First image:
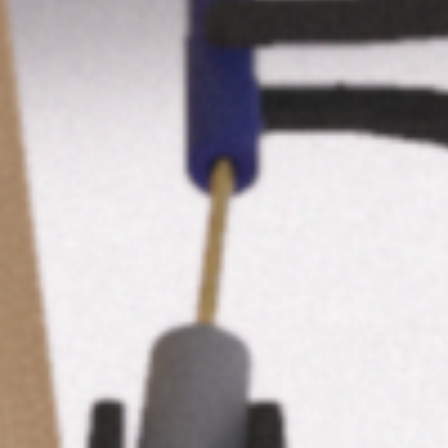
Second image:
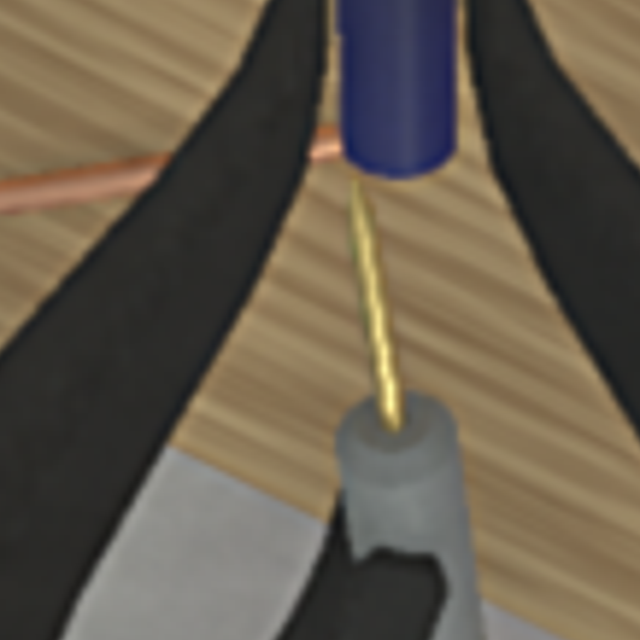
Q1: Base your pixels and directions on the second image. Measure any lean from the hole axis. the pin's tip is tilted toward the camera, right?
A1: yes
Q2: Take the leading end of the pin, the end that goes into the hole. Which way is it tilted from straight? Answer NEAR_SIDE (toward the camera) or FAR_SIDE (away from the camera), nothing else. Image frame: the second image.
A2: NEAR_SIDE
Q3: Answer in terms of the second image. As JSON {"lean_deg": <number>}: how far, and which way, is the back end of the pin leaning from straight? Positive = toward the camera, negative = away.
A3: {"lean_deg": -5}
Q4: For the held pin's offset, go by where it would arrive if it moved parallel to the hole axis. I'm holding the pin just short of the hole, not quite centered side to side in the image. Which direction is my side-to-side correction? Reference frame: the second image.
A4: Rightward.
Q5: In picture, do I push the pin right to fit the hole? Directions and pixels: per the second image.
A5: Yes
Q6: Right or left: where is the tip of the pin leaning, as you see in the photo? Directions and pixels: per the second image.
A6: left
